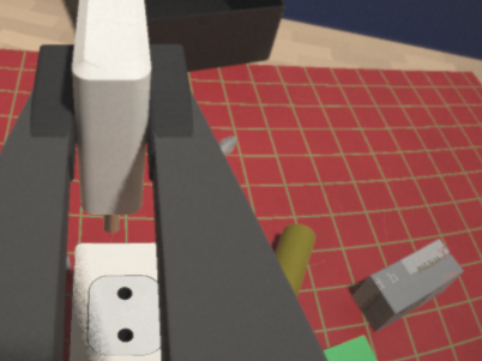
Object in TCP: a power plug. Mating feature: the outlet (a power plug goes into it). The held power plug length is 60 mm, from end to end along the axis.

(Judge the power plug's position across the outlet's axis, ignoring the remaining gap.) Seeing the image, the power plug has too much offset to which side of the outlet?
The left
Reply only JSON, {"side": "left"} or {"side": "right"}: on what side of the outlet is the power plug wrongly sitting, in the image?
{"side": "left"}
